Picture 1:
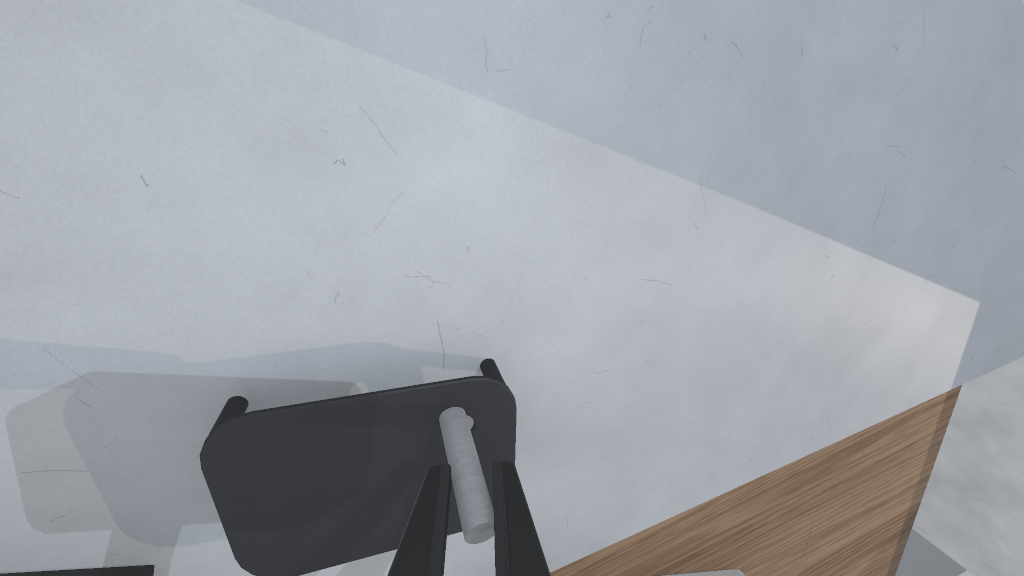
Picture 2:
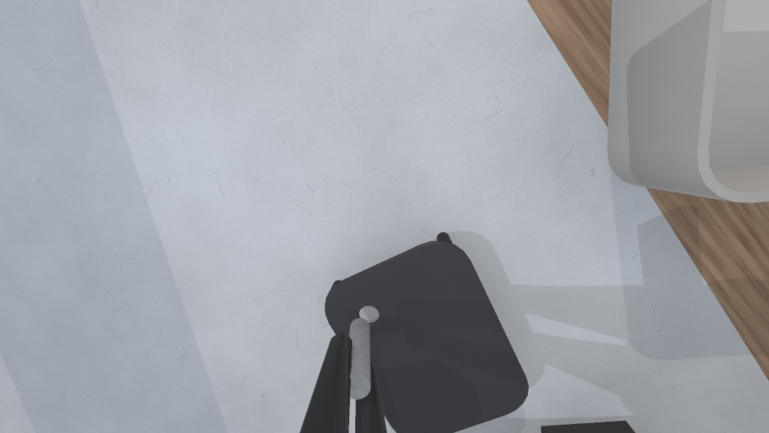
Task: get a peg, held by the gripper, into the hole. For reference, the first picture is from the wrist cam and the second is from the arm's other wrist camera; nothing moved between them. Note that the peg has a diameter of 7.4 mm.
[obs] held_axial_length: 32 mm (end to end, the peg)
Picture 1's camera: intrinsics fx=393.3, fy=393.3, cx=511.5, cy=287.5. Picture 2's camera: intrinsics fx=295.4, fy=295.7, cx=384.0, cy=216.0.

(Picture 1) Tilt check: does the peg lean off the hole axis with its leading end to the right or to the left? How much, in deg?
0.1° left
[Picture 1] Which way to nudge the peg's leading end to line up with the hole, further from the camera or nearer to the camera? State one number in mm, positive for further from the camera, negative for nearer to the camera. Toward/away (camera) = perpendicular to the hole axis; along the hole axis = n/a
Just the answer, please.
5.3
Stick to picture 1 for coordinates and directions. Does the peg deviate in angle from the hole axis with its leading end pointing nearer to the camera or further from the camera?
Nearer
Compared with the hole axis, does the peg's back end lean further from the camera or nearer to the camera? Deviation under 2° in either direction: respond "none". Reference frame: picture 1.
Further
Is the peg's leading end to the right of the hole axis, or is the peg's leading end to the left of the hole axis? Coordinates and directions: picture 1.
Left
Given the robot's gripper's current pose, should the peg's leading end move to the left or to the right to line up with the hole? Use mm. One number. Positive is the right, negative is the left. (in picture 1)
1.6
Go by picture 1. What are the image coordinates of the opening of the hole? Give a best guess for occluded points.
[461, 427]
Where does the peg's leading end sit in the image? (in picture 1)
[452, 416]
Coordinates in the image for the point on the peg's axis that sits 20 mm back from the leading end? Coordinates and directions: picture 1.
[468, 482]
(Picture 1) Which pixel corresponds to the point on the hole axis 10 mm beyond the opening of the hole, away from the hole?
[468, 453]
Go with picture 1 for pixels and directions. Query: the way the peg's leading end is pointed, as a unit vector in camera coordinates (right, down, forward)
[-0.31, -0.50, 0.81]
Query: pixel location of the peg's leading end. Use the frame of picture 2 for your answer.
[359, 327]
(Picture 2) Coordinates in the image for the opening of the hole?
[368, 315]
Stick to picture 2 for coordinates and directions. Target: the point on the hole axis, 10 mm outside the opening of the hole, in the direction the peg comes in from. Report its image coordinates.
[365, 332]
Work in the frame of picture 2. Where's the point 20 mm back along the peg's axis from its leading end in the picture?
[358, 359]
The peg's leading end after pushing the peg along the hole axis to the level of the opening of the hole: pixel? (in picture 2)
[360, 326]
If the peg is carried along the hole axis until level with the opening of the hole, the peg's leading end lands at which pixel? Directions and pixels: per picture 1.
[452, 415]
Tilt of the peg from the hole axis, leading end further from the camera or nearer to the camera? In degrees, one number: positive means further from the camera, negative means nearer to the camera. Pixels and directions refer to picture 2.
6.8
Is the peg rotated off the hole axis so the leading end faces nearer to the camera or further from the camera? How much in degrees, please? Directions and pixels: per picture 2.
6.8° further
